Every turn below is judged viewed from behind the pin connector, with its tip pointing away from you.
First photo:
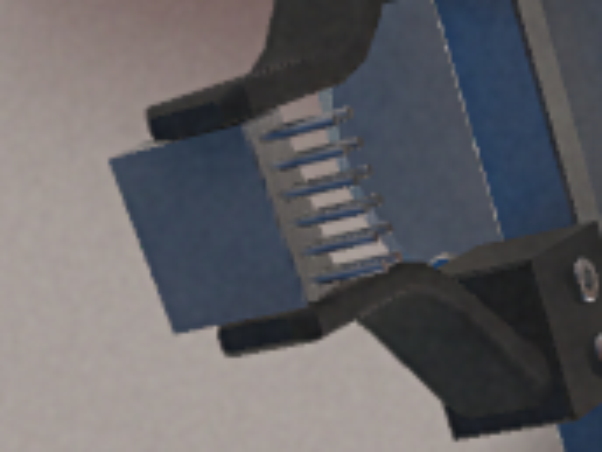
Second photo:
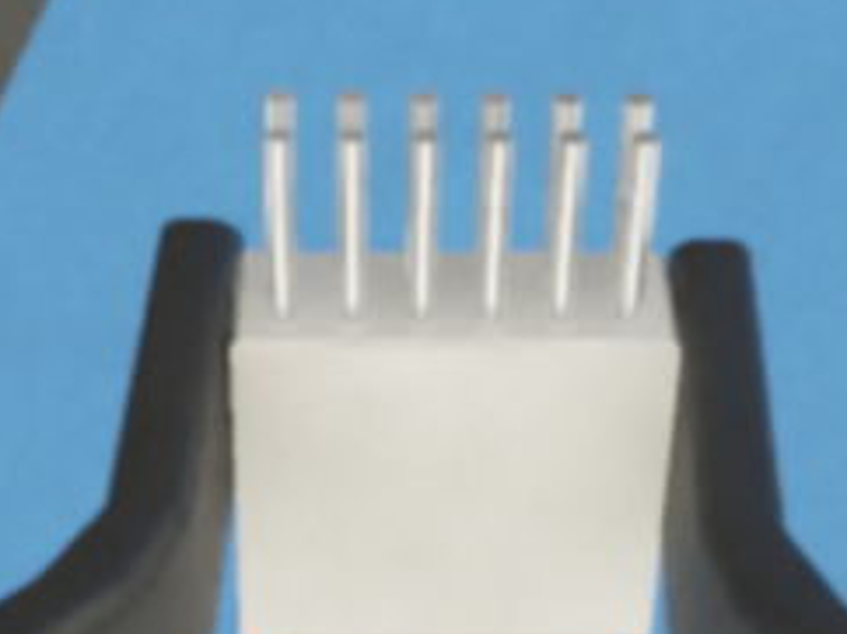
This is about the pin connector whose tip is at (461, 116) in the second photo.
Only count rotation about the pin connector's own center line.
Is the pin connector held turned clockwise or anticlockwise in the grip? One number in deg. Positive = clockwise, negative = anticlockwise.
3
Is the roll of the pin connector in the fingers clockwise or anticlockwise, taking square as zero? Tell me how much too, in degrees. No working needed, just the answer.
3° clockwise
